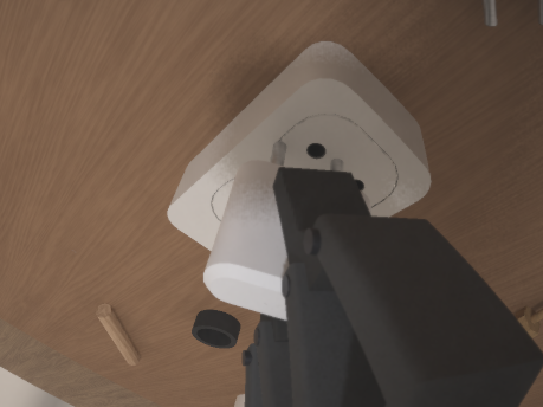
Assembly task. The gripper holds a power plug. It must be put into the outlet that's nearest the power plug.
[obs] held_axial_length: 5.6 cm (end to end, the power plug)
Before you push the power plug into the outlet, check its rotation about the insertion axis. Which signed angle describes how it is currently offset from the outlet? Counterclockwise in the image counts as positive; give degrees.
+28°

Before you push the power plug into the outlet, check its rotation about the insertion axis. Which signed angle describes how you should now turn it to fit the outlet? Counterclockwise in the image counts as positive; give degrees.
-28°

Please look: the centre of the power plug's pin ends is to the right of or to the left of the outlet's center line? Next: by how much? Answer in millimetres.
9.3 mm left

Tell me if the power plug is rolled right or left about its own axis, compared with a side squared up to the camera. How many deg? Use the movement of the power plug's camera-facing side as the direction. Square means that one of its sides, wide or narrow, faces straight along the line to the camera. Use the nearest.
11° right

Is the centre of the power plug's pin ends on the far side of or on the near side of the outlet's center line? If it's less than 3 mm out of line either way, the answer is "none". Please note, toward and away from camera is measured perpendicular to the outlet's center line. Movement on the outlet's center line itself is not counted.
Near side

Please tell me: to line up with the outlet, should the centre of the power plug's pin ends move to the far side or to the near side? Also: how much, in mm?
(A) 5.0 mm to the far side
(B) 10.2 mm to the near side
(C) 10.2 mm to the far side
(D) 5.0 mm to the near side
A
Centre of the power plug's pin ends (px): (309, 154)
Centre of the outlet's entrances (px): (336, 169)
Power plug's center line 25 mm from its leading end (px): (301, 210)
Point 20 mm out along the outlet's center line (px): (333, 213)
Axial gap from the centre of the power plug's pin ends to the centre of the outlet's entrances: 0.2 mm
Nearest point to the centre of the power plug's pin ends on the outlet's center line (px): (336, 169)
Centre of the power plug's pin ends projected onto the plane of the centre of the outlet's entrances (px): (309, 153)
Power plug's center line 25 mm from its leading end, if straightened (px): (301, 210)
